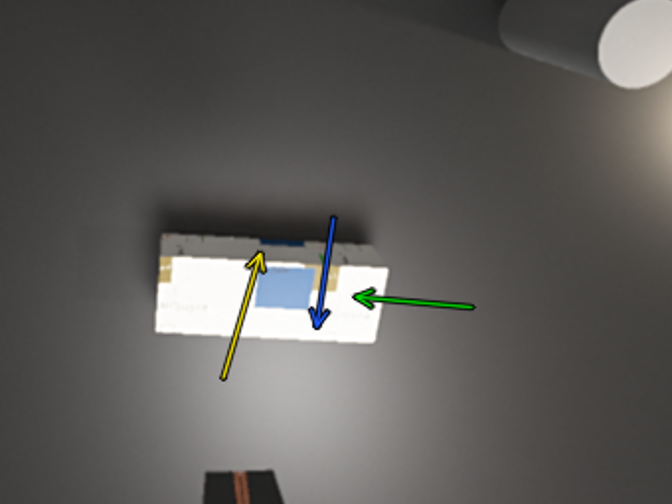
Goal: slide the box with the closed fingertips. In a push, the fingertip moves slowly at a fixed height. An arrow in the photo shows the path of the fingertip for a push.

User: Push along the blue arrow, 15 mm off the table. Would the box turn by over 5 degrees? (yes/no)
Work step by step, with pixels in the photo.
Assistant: The push goes from (333, 217) to (316, 326).
In the photo, it goes mostly down.
The center of mass is at (266, 287).
The push's line passes right of the center of mass.
Pushing down, right of the center of mass, turns it clockwise.
Answer: yes
